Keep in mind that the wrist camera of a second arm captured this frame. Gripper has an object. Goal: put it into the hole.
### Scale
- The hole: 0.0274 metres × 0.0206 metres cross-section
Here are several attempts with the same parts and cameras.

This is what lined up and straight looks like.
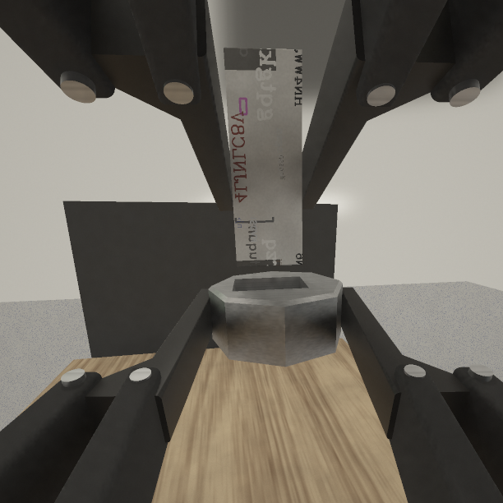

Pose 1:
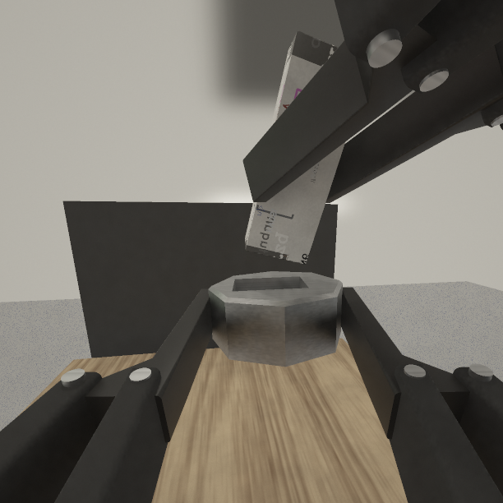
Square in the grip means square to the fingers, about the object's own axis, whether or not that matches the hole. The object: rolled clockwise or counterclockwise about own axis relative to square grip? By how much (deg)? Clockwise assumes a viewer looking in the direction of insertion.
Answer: 32° clockwise
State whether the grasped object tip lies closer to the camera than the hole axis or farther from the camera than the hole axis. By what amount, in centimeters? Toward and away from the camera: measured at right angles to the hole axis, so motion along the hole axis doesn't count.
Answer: 0.5 cm farther
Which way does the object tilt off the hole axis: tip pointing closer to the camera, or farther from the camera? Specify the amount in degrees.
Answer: 8° farther
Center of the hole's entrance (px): [269, 283]
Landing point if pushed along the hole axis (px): [274, 280]

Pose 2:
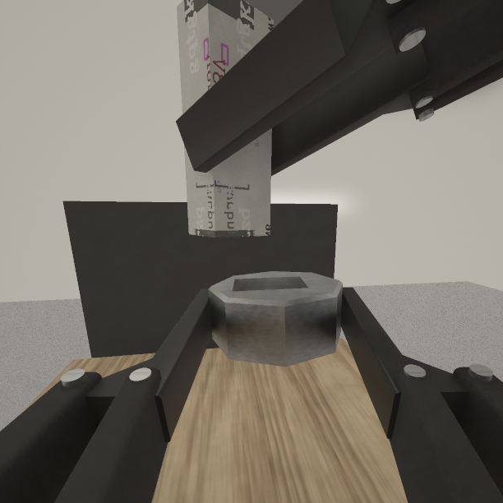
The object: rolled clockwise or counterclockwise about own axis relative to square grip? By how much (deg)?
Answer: 17° clockwise
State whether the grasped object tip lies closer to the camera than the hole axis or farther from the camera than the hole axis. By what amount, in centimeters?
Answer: 0.4 cm closer
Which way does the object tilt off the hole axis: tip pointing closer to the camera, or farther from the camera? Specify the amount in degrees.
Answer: 0°
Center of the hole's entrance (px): [269, 283]
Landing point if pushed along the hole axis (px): [233, 286]

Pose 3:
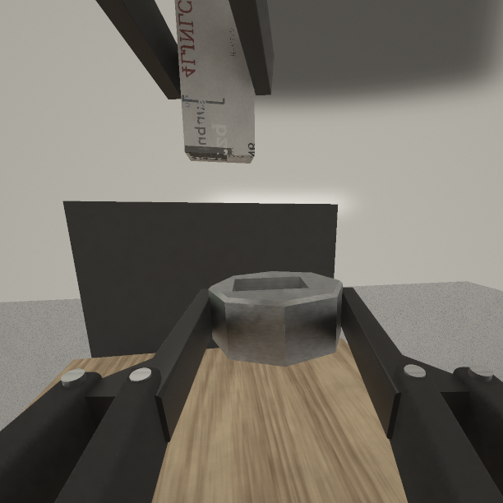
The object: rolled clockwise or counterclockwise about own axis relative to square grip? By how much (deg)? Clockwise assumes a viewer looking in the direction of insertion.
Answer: 19° counterclockwise
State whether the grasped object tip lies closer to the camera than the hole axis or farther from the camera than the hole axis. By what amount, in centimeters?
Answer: 0.7 cm farther
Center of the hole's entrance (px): [269, 283]
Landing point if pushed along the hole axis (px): [229, 281]

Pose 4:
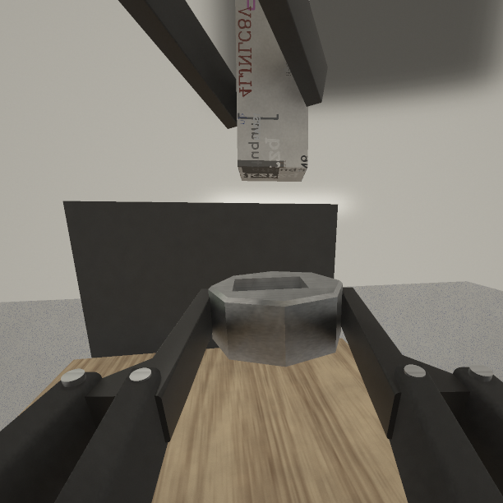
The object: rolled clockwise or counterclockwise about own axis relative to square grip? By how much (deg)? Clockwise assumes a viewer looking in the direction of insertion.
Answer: 32° counterclockwise
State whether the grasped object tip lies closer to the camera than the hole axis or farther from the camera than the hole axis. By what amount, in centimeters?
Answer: 0.2 cm farther
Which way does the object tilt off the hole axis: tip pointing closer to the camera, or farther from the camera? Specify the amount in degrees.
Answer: 10° closer
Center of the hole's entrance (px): [269, 283]
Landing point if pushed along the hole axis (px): [275, 282]

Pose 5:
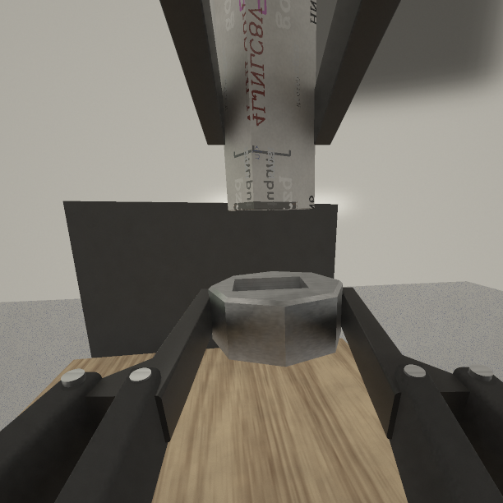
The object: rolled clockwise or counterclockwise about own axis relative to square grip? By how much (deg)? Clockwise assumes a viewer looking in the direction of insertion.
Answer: 30° counterclockwise
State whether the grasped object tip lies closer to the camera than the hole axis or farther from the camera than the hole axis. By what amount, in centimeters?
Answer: 1.1 cm closer
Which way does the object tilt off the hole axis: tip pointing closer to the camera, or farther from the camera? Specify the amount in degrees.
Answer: 0°
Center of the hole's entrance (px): [269, 283]
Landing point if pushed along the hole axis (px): [273, 289]
